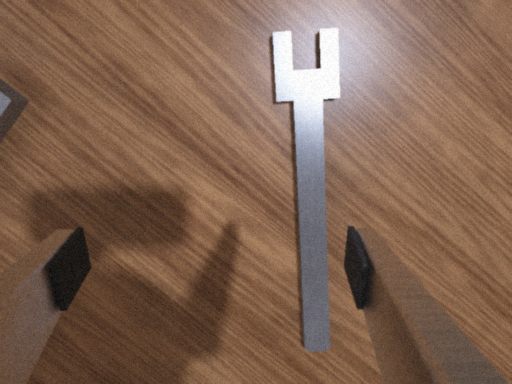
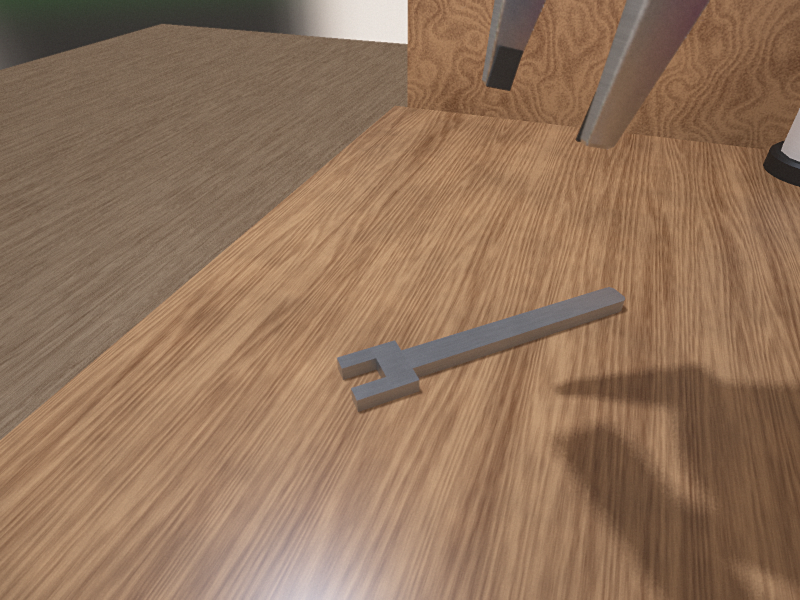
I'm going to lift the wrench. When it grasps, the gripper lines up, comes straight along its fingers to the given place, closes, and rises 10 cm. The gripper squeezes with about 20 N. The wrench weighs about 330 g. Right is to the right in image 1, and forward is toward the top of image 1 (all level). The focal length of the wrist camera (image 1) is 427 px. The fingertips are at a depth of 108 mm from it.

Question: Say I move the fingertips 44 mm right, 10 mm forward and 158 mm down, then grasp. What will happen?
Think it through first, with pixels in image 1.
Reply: Open fingertips: (259, 149) and (365, 149)
Their height above the table: 13 mm
Way in: clear.
Between the pads: nothing. They close 2 mm short of it.
Answer: The fingers miss it, and close on air.

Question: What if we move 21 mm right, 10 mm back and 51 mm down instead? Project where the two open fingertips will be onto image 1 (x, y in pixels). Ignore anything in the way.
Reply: (197, 229) and (370, 228)

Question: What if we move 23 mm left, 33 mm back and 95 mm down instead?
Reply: (122, 249) and (255, 249)

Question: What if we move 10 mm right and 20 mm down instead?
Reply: (147, 226) and (365, 225)
